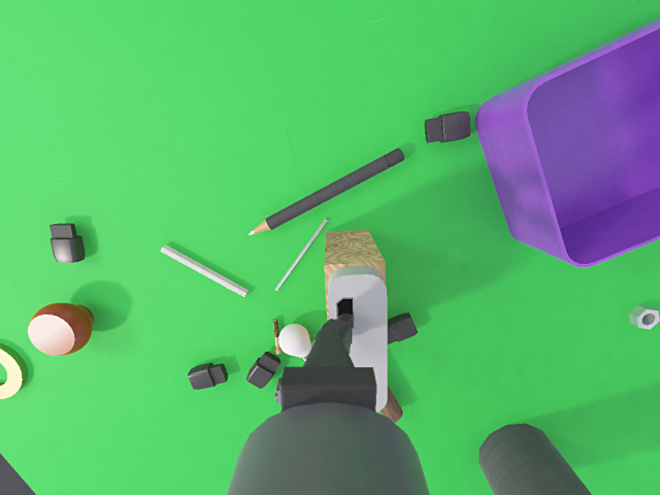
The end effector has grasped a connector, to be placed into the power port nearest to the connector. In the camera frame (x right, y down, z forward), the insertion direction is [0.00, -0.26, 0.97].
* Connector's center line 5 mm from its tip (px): (342, 331)
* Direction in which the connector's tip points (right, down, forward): [0.37, -0.25, 0.90]
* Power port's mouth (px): (345, 313)
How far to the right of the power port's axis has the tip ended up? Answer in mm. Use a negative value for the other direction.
-1
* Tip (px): (345, 327)
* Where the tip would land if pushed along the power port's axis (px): (345, 324)
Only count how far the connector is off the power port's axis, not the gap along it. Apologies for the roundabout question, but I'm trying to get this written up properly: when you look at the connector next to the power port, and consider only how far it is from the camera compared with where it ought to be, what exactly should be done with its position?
Move it closer to the camera
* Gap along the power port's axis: 3 mm
